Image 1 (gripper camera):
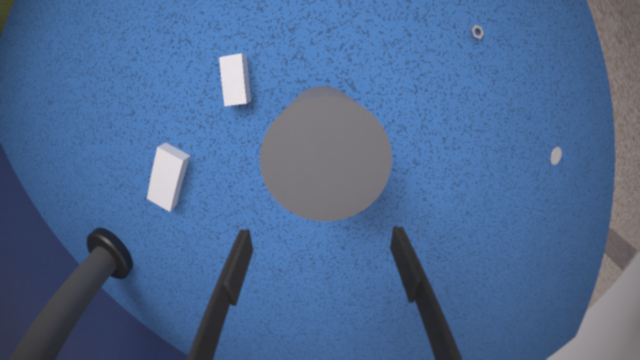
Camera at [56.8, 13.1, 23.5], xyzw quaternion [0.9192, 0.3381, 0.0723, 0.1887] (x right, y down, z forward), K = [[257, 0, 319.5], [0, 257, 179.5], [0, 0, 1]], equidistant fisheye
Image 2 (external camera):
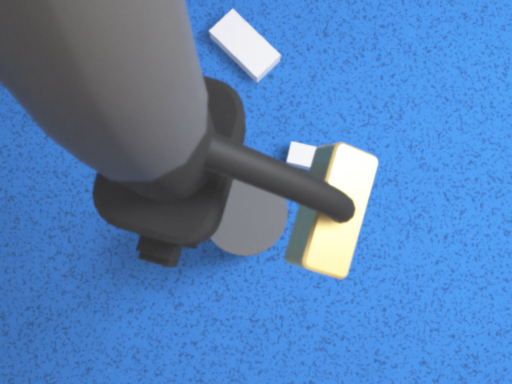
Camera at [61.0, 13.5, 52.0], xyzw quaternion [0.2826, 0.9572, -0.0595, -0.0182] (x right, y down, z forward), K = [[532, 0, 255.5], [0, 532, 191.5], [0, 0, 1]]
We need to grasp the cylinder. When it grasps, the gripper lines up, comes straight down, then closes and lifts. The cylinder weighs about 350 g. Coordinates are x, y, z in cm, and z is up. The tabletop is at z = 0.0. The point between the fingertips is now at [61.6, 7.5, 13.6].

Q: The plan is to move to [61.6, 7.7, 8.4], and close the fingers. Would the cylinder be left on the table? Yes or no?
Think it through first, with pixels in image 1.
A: Open fingertips: [270, 191] and [373, 189]
Their height above the table: 8.4 cm
Way in: clear.
The fingers overlap it by 3.5 cm from their tips.
They meet a corner or a slope.
That's too steep for friction to hold.
Answer: Yes

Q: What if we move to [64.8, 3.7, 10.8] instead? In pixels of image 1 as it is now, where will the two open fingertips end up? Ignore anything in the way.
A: [270, 273] and [369, 271]

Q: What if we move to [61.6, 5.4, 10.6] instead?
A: [244, 231] and [354, 230]

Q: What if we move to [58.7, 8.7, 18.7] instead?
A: [156, 260] and [398, 265]

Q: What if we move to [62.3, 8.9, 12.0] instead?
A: [282, 213] and [409, 210]

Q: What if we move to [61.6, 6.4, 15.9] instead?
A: [228, 282] and [383, 282]

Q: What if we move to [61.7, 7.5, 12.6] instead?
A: [256, 228] and [386, 226]

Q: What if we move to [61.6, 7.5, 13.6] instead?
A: [251, 240] and [390, 237]

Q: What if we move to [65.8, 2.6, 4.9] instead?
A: [282, 239] and [358, 238]
